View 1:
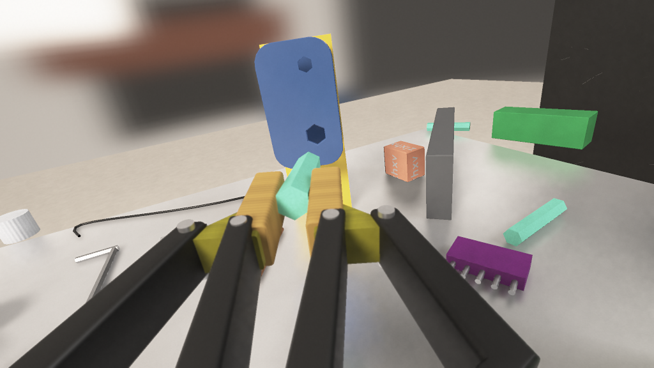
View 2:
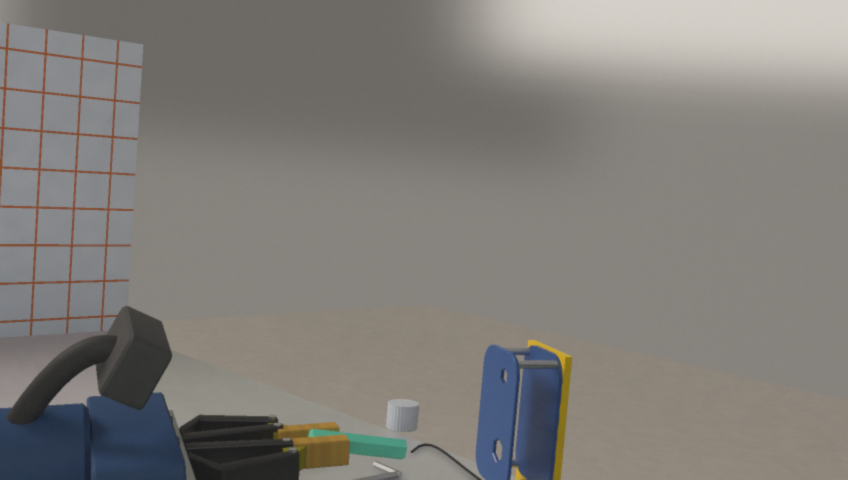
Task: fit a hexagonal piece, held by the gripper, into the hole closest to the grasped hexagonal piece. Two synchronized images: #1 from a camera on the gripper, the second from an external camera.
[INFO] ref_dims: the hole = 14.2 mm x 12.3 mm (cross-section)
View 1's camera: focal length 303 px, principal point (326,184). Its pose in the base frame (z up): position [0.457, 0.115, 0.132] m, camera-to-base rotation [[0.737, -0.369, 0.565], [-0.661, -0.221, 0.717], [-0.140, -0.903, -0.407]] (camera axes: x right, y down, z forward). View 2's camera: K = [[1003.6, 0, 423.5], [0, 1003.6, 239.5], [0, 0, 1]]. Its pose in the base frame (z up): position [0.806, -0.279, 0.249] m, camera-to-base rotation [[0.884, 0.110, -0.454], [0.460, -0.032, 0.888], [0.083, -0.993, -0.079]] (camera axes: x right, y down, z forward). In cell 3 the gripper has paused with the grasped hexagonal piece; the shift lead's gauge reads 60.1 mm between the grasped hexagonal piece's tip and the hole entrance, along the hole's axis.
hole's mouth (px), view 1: (316,134)
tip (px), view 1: (309,163)
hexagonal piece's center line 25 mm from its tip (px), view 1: (303,176)
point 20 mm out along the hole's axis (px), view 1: (314,143)
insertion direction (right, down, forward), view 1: [0.02, -0.41, 0.91]
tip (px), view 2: (403,449)
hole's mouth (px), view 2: (497,450)
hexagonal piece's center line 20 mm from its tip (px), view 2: (371,446)
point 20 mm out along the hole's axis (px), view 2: (466,450)
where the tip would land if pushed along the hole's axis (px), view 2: (497,447)
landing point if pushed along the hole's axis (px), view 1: (315,132)
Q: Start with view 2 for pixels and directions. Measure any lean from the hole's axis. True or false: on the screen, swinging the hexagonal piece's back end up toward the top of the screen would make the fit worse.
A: True
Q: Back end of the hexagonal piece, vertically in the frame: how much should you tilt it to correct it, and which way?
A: 7°, down
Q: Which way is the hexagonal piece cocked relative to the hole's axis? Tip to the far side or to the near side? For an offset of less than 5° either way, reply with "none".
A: none
